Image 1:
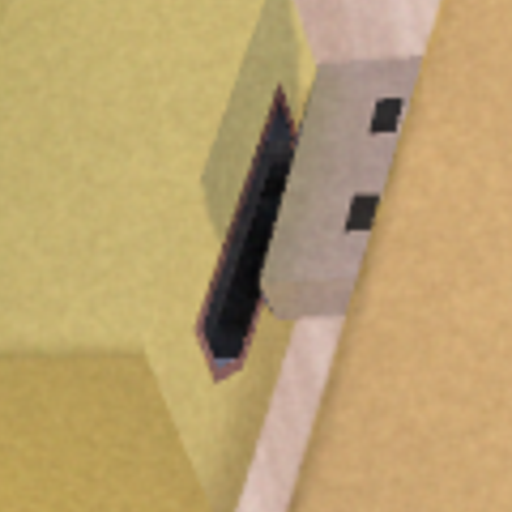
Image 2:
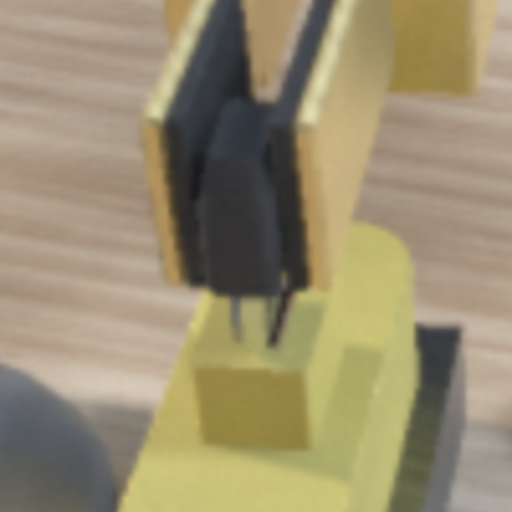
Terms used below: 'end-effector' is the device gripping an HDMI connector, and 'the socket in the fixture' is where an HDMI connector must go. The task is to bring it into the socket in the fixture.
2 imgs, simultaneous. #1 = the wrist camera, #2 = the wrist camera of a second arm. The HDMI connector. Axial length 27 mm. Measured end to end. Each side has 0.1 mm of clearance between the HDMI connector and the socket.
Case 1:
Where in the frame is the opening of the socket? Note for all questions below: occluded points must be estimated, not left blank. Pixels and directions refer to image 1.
(253,243)
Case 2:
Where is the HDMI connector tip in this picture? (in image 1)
(298,200)
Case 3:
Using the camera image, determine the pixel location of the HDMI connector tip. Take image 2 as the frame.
(258,316)
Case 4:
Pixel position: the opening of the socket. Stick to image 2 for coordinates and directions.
(266,312)
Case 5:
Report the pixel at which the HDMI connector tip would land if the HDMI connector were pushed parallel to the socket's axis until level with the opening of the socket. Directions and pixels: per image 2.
(259,325)
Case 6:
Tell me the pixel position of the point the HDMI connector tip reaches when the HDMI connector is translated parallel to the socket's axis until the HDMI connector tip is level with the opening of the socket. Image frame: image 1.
(270,201)
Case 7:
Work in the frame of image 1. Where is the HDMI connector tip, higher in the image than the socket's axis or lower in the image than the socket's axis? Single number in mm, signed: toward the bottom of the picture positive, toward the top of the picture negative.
-2.0
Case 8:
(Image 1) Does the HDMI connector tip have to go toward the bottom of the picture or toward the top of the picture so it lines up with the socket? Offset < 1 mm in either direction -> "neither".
Down
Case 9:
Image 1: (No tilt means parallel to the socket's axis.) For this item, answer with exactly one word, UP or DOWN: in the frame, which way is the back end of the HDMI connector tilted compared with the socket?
UP
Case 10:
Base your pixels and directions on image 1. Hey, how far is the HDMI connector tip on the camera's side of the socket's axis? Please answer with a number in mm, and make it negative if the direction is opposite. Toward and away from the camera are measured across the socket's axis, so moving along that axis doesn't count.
-2.2
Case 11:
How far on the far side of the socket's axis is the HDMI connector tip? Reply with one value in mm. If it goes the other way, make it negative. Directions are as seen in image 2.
-2.8
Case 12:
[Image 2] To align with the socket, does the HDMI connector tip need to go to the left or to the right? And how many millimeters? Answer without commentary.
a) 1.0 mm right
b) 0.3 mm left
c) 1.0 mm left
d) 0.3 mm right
a
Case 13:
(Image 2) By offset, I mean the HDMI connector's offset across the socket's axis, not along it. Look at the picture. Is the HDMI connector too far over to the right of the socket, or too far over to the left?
left
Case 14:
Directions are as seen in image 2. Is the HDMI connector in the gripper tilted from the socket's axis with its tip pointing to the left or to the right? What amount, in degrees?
Left, 2°
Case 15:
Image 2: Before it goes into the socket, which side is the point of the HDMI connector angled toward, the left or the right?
It's angled toward the left.
